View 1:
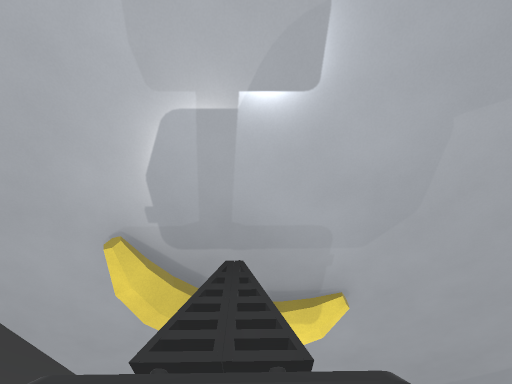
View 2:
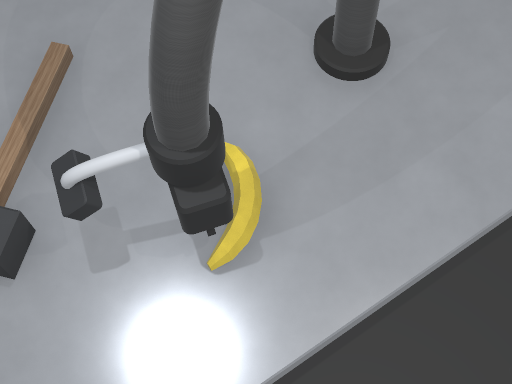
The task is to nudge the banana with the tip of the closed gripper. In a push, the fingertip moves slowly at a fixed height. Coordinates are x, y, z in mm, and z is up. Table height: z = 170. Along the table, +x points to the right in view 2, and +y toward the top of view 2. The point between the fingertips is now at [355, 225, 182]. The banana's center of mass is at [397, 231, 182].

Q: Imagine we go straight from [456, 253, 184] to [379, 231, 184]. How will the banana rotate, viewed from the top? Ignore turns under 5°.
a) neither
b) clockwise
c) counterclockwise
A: c
